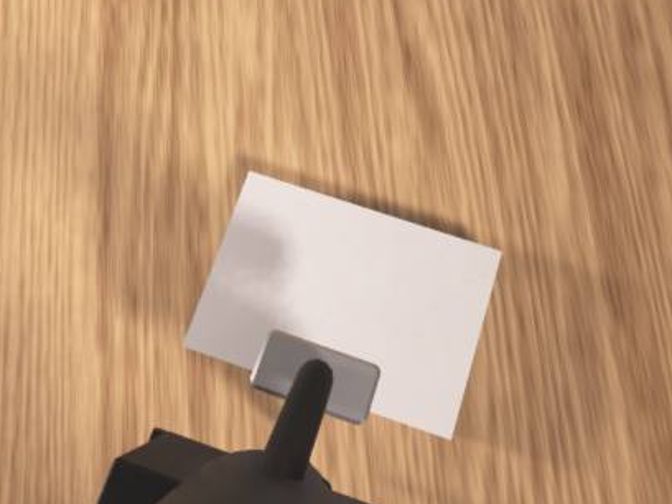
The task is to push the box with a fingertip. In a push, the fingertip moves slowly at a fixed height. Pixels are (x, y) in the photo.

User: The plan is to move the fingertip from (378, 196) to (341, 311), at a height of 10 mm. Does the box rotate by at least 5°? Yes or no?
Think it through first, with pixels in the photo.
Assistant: In the photo, it goes mostly down.
The center of mass is at (344, 300).
The push's line passes through the center of mass.
Pushing down, through the center of mass, slides it with almost no turn.
Answer: No
